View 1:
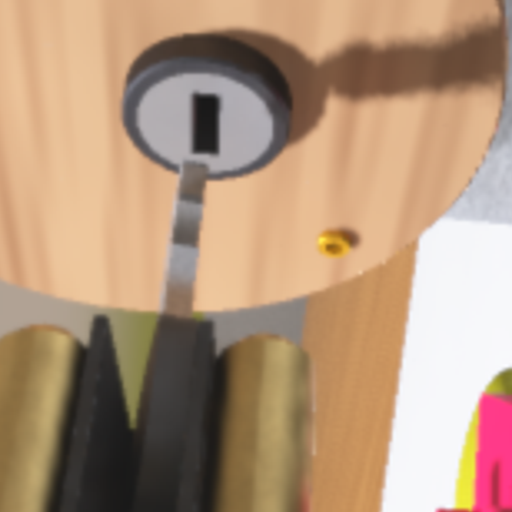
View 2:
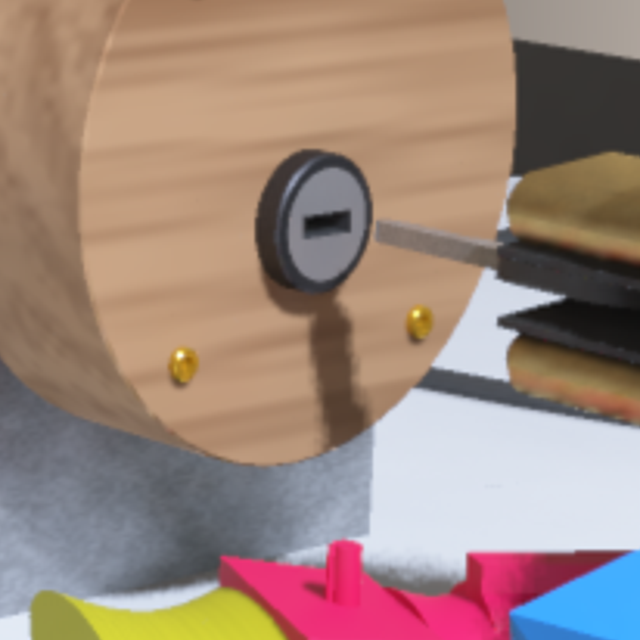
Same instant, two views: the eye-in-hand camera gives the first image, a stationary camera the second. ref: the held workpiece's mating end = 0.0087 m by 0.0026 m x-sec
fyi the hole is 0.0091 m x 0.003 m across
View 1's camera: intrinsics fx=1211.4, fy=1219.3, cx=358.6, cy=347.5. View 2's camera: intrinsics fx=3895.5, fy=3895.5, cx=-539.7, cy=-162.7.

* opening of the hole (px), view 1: [205, 124]
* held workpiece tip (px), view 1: [192, 169]
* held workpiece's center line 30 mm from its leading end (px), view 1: [161, 416]
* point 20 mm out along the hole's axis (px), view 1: [188, 269]
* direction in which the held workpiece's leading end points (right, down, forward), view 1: [0.02, -0.82, 0.57]
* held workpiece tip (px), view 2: [382, 229]
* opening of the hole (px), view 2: [326, 224]
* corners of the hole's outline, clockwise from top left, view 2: [303, 216], [351, 209], [350, 232], [302, 239]
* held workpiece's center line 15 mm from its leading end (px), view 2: [476, 251]
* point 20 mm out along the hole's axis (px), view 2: [449, 253]
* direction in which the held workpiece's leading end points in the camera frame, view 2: [-0.59, -0.10, 0.80]
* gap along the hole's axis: 8.0 mm
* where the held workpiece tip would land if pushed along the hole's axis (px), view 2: [334, 218]
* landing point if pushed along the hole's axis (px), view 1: [199, 115]
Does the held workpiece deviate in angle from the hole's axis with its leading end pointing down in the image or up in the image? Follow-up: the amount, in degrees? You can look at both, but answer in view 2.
0°
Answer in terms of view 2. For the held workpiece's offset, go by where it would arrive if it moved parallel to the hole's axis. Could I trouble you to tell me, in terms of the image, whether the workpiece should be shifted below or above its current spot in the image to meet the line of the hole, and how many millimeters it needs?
Below, 1.0 mm
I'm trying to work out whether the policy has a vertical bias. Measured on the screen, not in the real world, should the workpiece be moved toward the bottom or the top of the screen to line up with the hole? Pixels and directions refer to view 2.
Bottom
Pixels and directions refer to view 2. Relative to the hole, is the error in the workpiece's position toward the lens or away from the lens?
Away from the lens
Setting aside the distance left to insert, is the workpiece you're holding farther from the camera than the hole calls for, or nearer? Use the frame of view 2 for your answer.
Farther
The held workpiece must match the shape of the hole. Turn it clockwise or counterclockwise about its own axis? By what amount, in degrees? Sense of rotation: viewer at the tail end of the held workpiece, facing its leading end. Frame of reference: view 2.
counterclockwise, 9°
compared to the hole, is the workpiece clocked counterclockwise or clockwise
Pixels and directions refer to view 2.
clockwise
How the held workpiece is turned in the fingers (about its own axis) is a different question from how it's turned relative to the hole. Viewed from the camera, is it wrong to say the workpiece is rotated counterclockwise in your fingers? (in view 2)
Yes
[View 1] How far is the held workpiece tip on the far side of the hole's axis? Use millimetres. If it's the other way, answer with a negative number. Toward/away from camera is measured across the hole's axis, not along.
-1.3
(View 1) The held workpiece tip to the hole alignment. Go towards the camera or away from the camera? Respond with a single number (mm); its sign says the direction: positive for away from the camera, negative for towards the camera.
1.3
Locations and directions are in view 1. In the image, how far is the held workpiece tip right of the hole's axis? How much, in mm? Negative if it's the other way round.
-0.8
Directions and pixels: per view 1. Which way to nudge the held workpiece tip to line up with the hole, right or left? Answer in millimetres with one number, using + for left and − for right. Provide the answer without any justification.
-0.8
